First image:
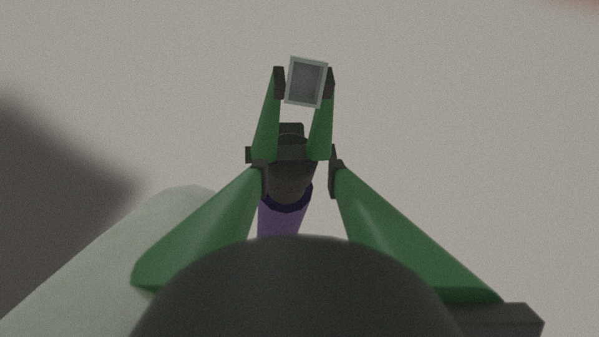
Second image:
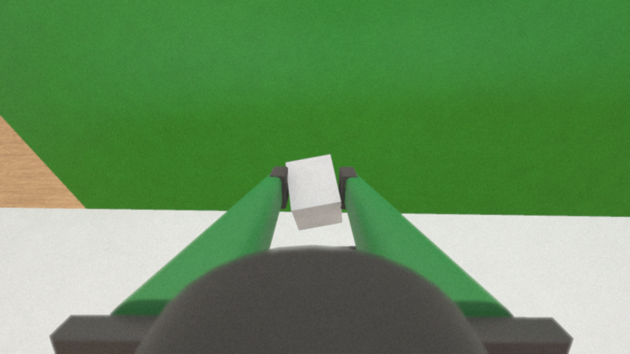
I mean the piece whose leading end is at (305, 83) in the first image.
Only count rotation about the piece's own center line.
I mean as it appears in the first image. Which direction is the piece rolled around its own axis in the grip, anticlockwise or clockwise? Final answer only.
clockwise
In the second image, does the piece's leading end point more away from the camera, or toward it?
away
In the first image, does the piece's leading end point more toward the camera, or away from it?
toward
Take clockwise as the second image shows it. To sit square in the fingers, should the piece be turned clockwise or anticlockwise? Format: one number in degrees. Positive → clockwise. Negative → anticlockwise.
9
